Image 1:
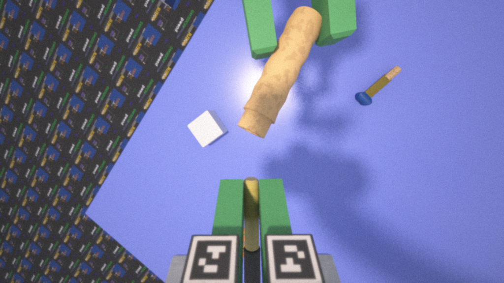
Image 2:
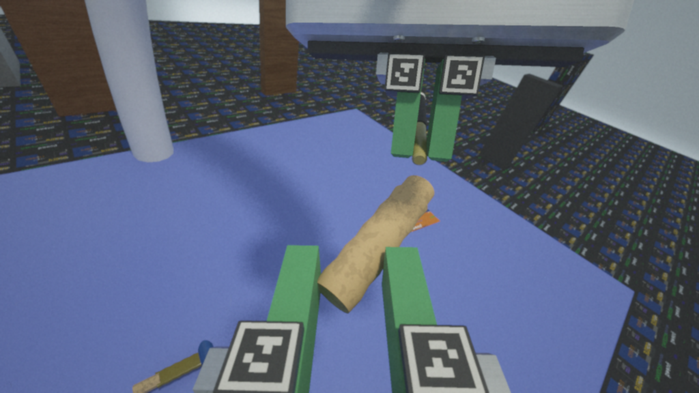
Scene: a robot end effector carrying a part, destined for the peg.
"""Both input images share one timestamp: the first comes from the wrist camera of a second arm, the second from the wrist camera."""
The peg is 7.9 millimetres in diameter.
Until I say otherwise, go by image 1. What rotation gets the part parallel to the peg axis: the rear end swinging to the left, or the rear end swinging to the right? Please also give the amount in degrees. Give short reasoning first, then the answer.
Leading end at (250, 131)
50 mm back along its center line: (296, 41)
If it were straight, that would be at (249, 19)
The difference has a component of 49.4 px to the right
At about 2.14 px/mm, that's 49.4 / 2.14 = 23.1 mm
Its rear end leans asin(23.1 / 50) = 28° that way, so its leading end points to the left
=> left, 28°
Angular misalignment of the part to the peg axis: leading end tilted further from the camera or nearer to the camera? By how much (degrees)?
nearer, 12°
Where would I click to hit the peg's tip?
(251, 178)
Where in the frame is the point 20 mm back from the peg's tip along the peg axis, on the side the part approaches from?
(250, 139)
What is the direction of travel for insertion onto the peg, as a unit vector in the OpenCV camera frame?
[0.01, 0.98, 0.18]
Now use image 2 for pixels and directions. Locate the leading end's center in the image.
(419, 187)
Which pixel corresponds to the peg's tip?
(419, 160)
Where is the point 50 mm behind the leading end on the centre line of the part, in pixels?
(353, 270)
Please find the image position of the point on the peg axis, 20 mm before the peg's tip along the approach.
(419, 182)
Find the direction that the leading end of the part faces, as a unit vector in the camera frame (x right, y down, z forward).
[0.62, -0.63, 0.46]
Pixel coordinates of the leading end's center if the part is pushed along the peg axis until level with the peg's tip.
(419, 159)
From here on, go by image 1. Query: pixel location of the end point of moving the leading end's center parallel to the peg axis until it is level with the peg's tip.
(251, 178)
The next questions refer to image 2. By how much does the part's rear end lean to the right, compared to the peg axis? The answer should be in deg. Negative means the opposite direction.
-29
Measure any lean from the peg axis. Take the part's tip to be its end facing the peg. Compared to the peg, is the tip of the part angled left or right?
Right.
